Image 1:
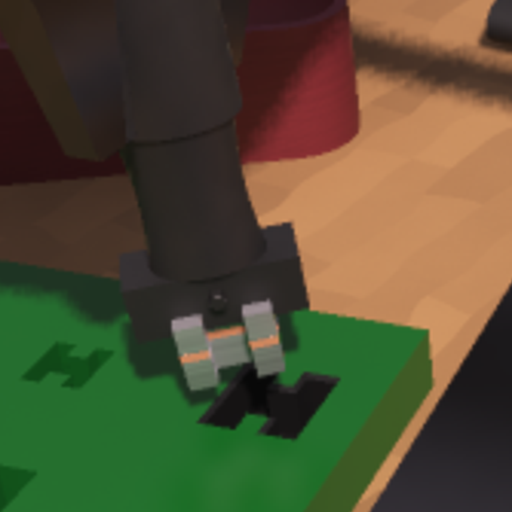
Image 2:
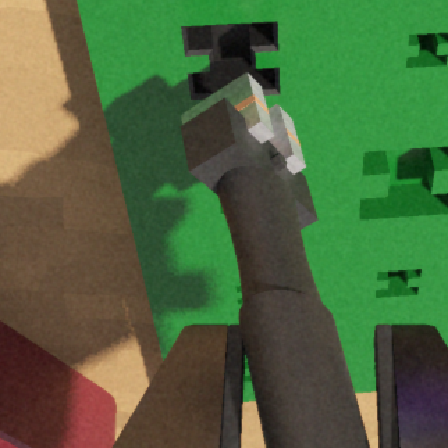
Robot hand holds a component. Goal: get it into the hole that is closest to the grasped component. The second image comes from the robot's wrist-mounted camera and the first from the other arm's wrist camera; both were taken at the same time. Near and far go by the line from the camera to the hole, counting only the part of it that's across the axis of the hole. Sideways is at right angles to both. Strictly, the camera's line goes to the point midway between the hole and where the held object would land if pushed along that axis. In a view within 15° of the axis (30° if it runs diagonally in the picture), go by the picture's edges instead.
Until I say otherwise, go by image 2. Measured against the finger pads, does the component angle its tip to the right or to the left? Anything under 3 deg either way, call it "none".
Left
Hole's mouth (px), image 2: (232, 62)
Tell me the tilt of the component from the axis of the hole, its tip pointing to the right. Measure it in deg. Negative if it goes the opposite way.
-7
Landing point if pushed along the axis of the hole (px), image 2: (234, 83)
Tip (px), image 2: (236, 114)
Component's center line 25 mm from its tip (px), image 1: (199, 220)
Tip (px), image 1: (235, 352)
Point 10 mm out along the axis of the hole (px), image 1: (262, 345)
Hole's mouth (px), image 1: (270, 399)
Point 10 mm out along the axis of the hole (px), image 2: (235, 103)
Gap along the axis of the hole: 7.8 mm
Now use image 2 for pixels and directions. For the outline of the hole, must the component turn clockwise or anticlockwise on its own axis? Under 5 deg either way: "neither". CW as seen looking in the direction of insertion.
Clockwise
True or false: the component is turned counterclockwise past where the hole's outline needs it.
True
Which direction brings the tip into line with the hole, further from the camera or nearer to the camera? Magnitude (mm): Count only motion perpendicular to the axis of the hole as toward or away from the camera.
4.5 mm nearer
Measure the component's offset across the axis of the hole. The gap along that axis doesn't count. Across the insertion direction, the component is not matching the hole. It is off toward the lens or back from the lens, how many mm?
Back from the lens, 4.5 mm.
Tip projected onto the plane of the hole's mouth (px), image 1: (241, 395)
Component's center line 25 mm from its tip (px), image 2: (264, 227)
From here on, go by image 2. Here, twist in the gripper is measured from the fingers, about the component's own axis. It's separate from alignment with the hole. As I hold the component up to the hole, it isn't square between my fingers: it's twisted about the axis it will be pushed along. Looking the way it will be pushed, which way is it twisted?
Counterclockwise
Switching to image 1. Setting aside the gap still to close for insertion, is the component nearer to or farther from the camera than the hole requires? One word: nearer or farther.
farther
